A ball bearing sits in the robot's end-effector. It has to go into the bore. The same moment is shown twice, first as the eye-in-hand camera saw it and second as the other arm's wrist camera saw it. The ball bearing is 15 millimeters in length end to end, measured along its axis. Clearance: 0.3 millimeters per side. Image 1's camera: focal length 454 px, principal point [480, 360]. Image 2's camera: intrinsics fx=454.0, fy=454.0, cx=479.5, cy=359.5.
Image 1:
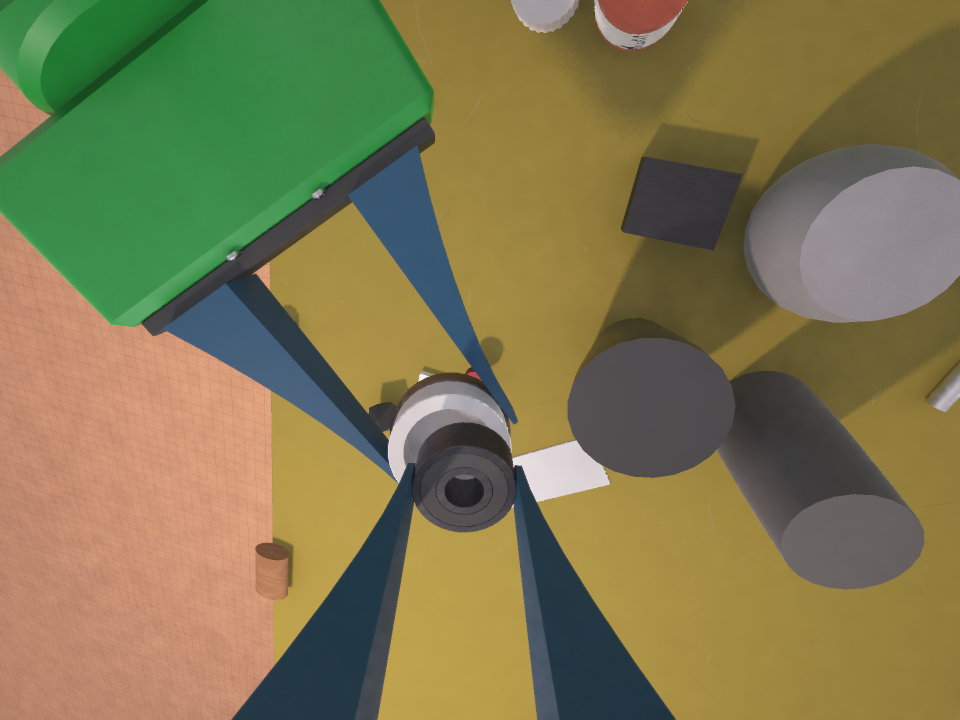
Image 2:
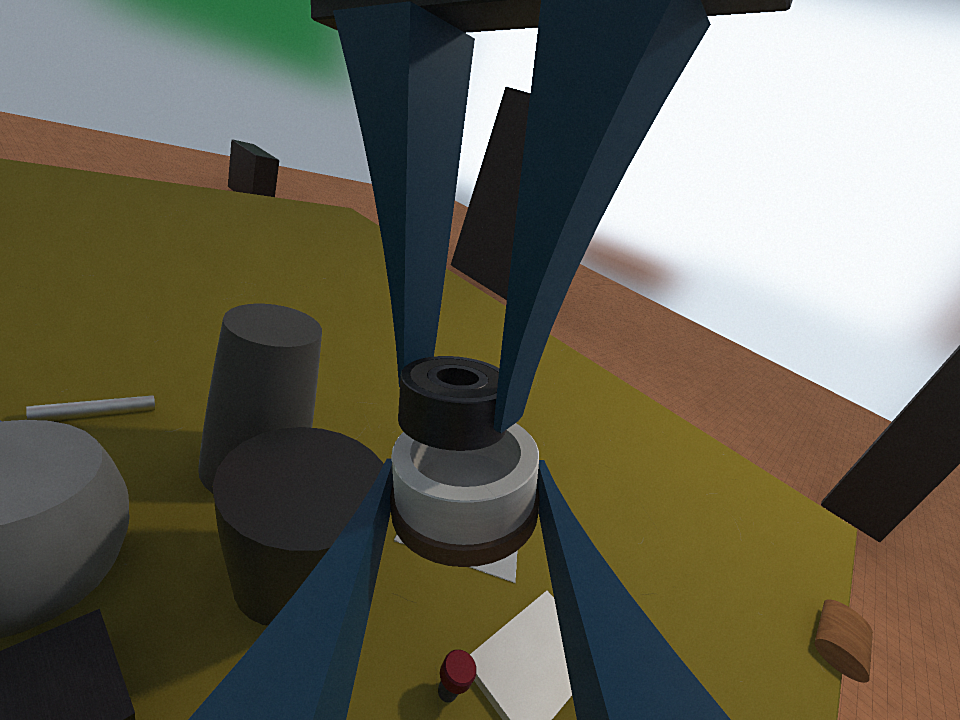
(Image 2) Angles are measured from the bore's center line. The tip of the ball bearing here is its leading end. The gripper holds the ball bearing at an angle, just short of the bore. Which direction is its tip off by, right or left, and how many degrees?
Left, 6 degrees

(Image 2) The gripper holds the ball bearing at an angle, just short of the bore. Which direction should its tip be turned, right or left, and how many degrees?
Right, 6 degrees

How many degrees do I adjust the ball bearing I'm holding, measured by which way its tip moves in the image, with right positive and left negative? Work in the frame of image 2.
6°

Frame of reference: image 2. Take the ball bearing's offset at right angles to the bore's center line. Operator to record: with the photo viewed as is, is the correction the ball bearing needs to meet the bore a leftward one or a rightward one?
Rightward

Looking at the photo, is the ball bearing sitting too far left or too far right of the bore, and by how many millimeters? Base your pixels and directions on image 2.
Too far left, 4.1 mm

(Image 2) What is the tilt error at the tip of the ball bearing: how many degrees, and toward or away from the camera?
4° toward the camera

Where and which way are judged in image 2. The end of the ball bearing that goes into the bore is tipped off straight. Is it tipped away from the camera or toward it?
toward

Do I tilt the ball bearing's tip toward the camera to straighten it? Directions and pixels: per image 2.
No.

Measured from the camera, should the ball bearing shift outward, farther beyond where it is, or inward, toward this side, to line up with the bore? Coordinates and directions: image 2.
Inward

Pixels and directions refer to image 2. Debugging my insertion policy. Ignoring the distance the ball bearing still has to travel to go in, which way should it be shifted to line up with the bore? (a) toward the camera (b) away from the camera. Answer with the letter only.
a

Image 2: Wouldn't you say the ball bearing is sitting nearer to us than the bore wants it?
No
